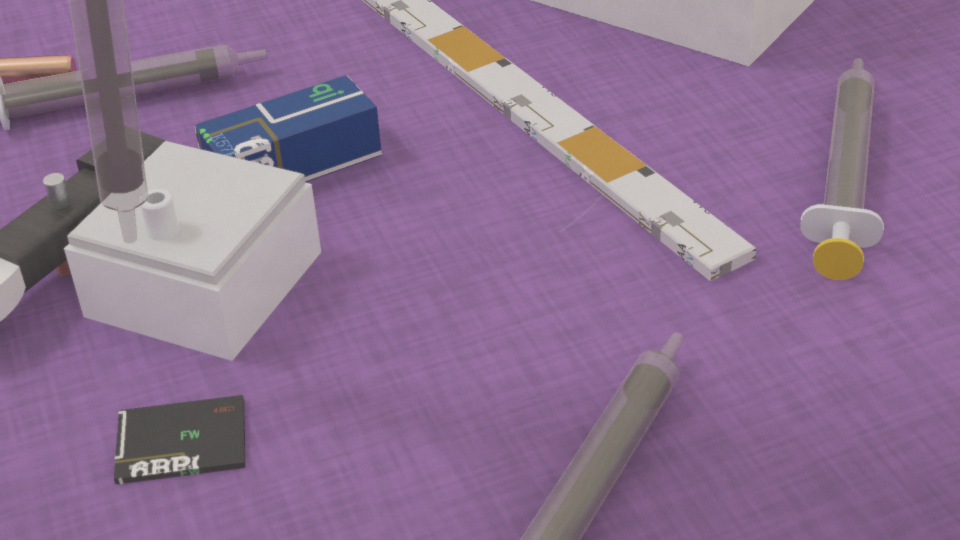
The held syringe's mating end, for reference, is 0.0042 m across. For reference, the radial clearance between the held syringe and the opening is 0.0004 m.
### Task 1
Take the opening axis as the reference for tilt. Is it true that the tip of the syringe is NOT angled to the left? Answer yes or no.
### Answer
no
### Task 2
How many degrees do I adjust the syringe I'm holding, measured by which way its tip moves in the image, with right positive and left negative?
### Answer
4.5°
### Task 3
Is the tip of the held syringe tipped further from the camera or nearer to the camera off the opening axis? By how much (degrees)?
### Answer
0.2° nearer
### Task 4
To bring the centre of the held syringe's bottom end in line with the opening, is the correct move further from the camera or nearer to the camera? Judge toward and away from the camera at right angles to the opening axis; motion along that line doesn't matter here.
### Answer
Further
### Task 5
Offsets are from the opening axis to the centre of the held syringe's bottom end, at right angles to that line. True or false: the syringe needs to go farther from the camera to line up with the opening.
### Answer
True
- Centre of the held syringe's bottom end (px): (130, 239)
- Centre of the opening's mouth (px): (155, 197)
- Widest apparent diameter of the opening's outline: 20 px
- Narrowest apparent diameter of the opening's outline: 11 px
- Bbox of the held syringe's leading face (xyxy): [123, 235, 137, 243]
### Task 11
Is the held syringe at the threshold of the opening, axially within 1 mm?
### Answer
No
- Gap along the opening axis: 6 mm
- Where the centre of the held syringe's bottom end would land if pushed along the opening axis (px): (134, 257)
